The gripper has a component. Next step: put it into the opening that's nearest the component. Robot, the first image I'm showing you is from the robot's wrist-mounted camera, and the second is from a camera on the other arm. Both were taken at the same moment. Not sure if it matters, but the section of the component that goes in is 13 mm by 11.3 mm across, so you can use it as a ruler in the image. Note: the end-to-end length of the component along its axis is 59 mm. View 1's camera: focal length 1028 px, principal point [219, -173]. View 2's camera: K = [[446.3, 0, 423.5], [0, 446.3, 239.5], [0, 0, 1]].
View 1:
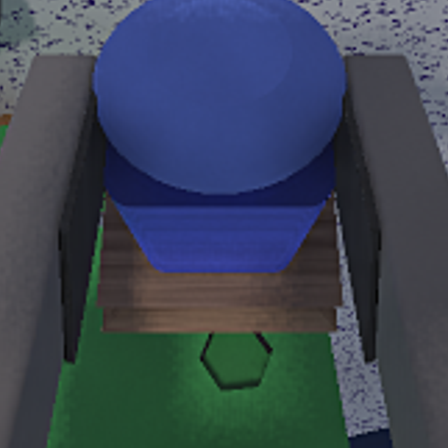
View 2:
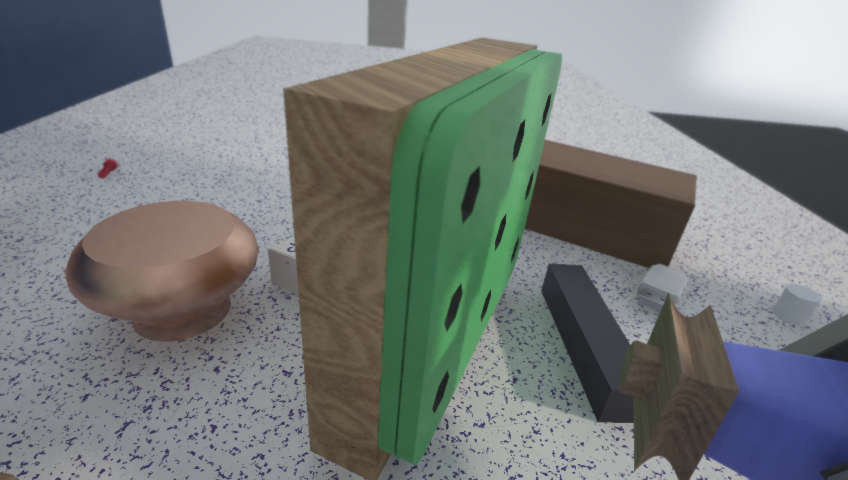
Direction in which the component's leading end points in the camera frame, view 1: [0.00, 0.70, 0.72]
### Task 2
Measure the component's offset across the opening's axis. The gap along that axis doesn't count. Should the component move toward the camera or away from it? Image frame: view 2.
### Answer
toward
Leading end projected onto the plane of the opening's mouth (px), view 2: [456, 307]
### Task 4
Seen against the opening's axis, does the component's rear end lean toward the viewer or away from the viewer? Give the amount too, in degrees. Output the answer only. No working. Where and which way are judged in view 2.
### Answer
0 degrees
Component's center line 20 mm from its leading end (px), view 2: [718, 397]
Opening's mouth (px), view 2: [453, 307]
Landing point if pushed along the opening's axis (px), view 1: [219, 344]
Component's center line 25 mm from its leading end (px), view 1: [219, 180]
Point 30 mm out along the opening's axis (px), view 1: [238, 294]
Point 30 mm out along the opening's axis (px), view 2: [568, 347]
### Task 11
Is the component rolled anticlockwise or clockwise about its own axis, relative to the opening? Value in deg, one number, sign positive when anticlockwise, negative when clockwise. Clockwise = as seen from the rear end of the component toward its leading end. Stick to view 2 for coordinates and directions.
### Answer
-6
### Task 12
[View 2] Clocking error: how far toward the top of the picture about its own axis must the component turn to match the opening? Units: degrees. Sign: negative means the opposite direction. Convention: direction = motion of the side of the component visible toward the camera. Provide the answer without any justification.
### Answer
-6
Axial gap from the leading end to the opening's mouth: 43.9 mm
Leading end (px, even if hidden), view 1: [219, 251]
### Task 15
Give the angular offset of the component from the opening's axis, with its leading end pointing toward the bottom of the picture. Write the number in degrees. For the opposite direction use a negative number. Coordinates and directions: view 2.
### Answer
0
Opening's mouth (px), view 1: [236, 354]
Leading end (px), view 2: [626, 365]
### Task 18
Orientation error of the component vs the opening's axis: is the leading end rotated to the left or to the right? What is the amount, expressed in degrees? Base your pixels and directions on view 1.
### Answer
0 degrees
